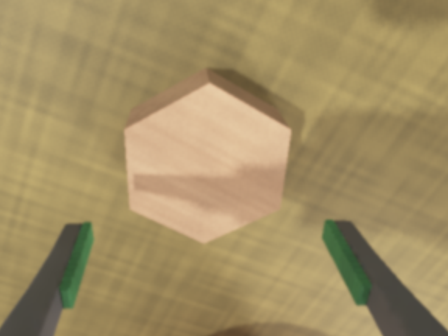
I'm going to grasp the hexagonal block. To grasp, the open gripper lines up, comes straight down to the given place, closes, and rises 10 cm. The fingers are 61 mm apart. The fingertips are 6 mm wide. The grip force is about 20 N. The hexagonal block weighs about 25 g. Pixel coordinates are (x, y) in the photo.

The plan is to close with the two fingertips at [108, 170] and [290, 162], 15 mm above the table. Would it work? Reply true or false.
true
